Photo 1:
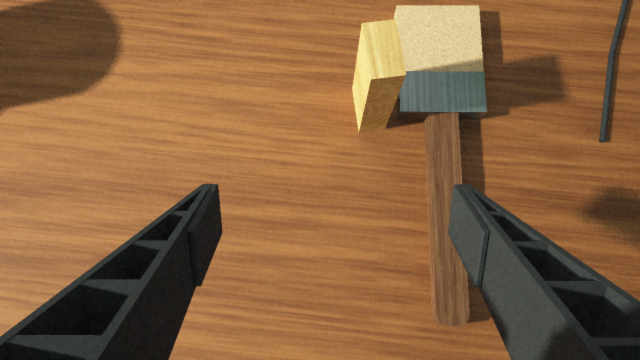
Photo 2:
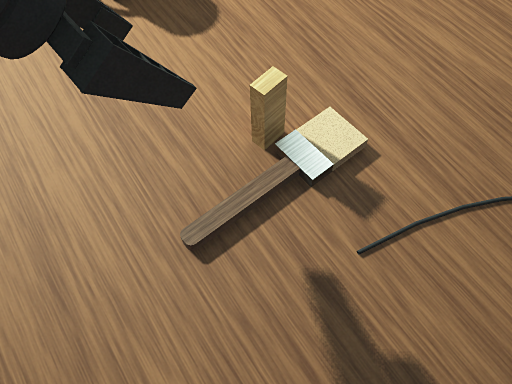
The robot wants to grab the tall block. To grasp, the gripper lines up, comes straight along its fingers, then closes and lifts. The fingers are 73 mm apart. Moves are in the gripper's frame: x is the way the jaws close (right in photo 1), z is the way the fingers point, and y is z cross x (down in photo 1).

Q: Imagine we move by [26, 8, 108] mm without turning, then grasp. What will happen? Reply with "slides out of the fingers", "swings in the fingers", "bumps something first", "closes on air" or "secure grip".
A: closes on air

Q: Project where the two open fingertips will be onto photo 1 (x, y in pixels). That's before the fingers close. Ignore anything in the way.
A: [311, 134] and [448, 134]

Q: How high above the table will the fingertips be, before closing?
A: 39 mm
